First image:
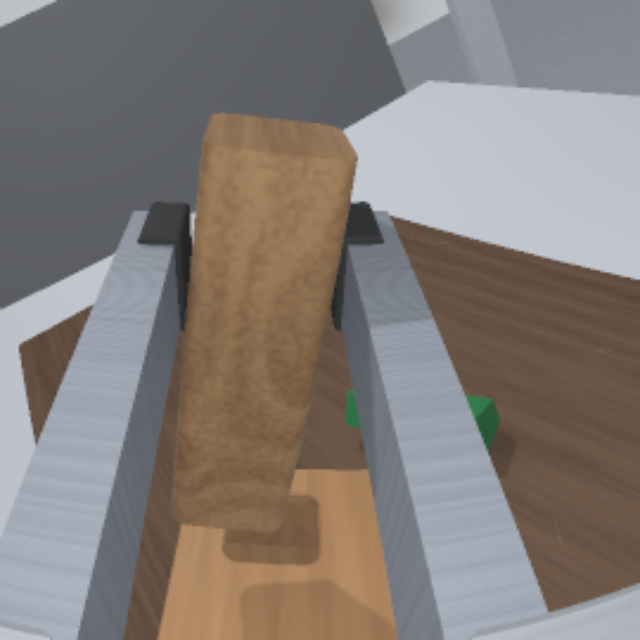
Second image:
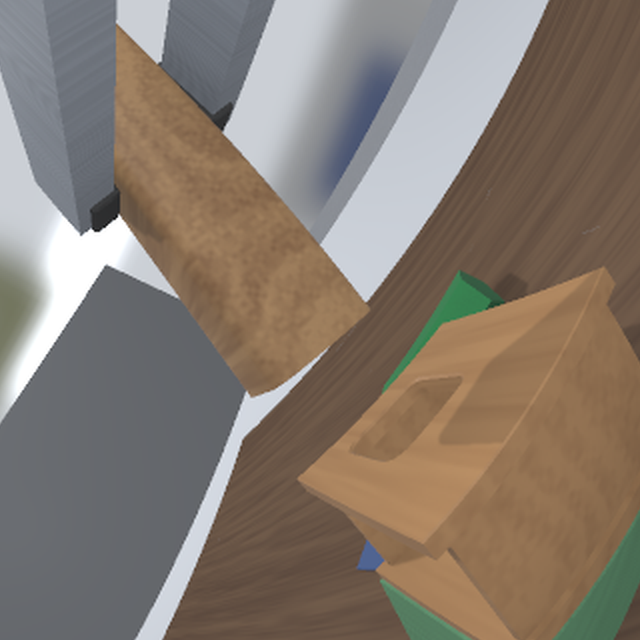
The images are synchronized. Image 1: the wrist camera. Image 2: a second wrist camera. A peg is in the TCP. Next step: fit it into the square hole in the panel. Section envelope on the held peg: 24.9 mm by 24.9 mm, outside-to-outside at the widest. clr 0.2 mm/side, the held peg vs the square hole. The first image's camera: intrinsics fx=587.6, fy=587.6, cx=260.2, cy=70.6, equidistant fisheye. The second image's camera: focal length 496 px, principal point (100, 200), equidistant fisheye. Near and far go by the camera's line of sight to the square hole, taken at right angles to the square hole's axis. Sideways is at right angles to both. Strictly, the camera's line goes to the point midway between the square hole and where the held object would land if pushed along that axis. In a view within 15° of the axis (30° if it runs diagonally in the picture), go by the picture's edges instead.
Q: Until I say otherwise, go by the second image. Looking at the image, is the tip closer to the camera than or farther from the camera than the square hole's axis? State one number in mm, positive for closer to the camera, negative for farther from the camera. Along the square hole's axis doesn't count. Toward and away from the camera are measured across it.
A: +12.5
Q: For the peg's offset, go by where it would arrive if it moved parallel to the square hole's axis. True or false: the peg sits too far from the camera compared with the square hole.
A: False
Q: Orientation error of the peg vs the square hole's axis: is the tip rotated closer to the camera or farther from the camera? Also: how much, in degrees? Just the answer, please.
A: closer, 6°
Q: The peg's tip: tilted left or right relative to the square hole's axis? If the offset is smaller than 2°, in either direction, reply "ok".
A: left
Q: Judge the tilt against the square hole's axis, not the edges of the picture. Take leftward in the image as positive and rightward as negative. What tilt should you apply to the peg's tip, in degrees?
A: -3°
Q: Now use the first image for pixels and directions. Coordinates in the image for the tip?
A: (228, 490)
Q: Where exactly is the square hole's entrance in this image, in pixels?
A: (273, 526)
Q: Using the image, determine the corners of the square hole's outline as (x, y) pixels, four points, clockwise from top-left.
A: (231, 490), (319, 494), (320, 564), (222, 559)
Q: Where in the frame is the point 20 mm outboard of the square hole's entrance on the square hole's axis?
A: (277, 486)
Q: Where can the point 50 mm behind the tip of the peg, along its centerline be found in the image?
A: (253, 323)
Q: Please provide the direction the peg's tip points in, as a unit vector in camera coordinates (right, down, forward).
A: [-0.12, 0.98, 0.13]
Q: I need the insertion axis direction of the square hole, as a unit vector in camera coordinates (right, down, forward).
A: [-0.03, 0.98, 0.21]
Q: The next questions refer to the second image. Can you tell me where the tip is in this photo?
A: (309, 356)
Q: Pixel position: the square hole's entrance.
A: (404, 415)
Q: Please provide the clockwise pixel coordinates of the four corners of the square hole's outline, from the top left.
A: (412, 379), (467, 372), (393, 461), (346, 450)
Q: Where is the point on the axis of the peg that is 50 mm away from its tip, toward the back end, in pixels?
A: (167, 174)
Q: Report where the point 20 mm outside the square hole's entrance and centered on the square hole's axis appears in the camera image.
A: (355, 353)
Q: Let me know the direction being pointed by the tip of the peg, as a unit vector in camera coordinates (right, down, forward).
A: [0.53, 0.74, -0.42]
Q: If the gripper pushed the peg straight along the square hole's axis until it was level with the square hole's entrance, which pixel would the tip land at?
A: (390, 455)
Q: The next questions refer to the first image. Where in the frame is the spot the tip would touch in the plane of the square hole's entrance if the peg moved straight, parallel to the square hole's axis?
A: (228, 549)
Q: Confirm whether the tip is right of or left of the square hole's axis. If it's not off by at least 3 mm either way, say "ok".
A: left
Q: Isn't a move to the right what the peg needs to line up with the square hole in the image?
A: Yes
